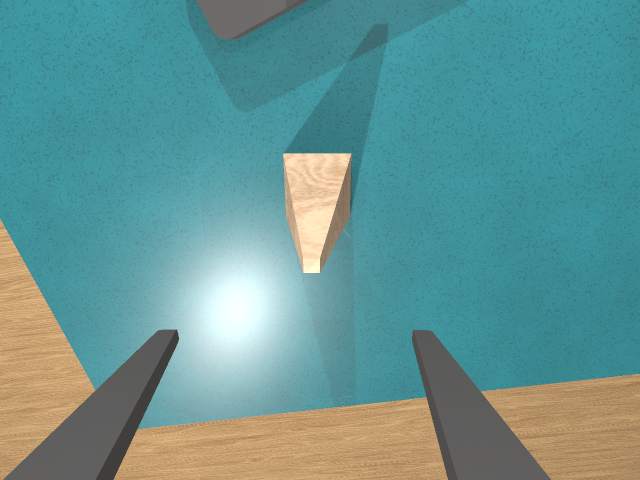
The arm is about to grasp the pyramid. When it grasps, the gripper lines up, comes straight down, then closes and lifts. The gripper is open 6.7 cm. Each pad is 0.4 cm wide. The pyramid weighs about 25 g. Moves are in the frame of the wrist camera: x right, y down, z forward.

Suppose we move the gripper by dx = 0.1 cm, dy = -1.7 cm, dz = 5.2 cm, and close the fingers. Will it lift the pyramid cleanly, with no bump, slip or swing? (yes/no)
no
